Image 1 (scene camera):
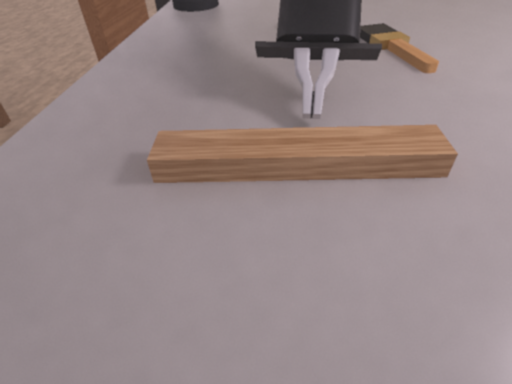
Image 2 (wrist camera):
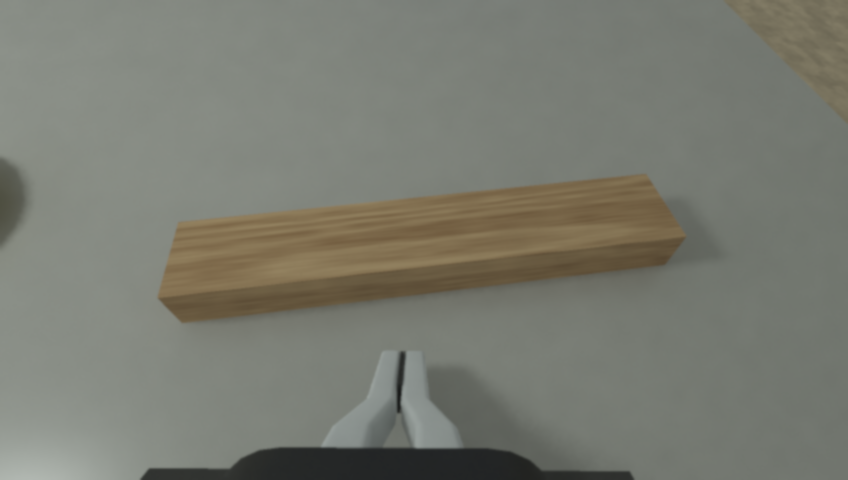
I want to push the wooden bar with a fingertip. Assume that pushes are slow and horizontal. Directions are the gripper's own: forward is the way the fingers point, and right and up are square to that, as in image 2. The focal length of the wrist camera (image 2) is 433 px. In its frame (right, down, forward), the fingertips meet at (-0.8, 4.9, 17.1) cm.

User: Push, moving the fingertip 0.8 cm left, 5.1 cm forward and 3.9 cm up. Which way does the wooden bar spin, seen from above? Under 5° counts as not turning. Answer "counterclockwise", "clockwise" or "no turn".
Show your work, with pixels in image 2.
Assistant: The push goes from (403, 364) to (392, 236).
In image 2, it goes mostly up.
The center of mass is at (427, 244).
The push's line passes left of the center of mass.
Pushing up, left of the center of mass, turns it clockwise.
Answer: clockwise
